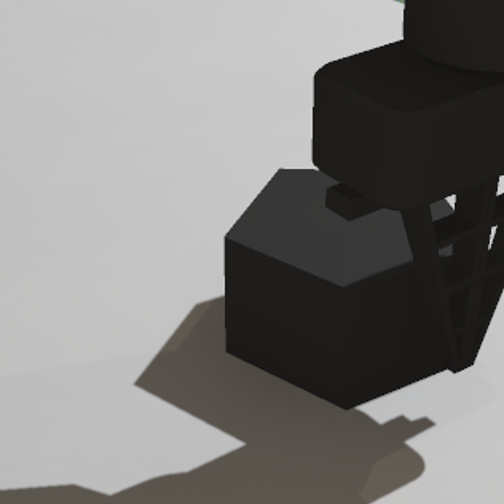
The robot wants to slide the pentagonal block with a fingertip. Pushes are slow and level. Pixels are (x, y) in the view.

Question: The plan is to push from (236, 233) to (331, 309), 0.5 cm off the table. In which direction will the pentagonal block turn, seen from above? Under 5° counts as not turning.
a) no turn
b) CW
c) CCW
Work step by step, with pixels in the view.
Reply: In the view, it goes mostly right.
The center of mass is at (349, 278). Projected to the push's height, it's at (347, 322).
The push's line passes through the center of mass.
Pushing right, through the center of mass, slides it with almost no turn.
Answer: a
